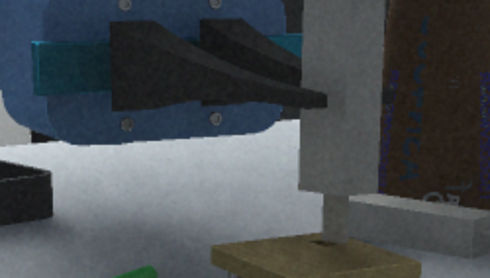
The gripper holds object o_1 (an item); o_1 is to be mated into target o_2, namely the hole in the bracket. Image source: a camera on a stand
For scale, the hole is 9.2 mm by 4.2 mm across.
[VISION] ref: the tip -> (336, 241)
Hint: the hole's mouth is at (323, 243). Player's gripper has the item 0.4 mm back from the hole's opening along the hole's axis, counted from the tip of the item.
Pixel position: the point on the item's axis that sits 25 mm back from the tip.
(339, 153)
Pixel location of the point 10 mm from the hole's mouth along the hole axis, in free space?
(323, 208)
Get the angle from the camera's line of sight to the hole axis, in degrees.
78
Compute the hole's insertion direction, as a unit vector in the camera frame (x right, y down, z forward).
[-0.01, 0.96, 0.28]
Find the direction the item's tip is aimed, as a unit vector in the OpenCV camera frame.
[-0.02, 0.98, 0.21]
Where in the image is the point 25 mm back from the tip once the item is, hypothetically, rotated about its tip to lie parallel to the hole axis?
(337, 154)
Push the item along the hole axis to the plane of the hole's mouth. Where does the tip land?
(335, 243)
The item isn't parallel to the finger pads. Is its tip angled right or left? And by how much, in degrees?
3° left
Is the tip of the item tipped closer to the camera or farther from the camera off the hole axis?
closer
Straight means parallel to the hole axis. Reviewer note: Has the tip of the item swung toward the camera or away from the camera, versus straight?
The tip has swung 4° toward the camera.
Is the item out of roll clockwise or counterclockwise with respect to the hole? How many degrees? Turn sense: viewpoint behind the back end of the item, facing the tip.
Unclear from this view: somewhere between 7° counterclockwise and 40° counterclockwise. I'd look again from closer, or from another side.
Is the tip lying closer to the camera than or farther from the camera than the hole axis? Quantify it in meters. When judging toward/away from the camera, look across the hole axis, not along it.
Can't tell exactly from this view: somewhere between 0.0090 m closer and 0.0020 m farther. A closer look or another angle would help.
